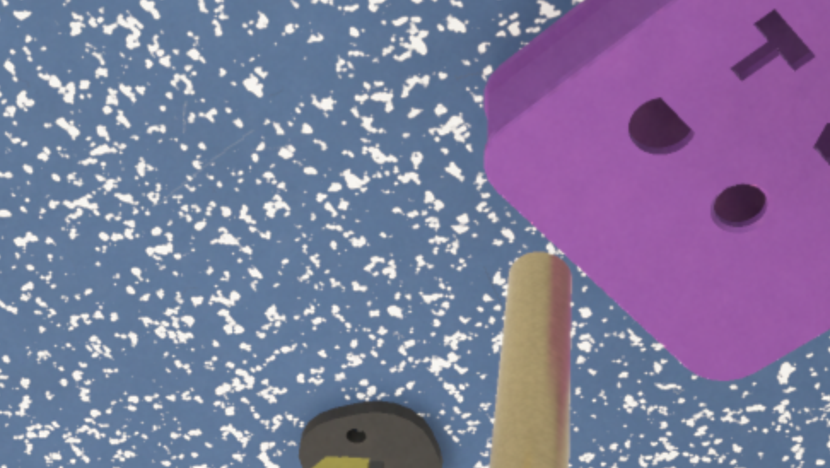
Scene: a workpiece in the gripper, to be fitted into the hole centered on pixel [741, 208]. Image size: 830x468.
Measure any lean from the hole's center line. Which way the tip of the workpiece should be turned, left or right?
It should be turned to the left.

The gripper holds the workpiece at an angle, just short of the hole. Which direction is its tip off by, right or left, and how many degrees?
Right, 3 degrees

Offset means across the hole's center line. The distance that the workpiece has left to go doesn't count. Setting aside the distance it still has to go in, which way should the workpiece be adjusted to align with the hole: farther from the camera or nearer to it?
Farther

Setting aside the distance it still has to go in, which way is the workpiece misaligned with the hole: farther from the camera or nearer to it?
Nearer

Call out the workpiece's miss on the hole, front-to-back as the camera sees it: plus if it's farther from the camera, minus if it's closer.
-20 mm

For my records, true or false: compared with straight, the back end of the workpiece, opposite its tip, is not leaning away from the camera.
True

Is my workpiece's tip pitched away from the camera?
Yes.

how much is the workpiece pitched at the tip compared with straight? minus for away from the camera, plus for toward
-5°

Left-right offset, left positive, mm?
28 mm
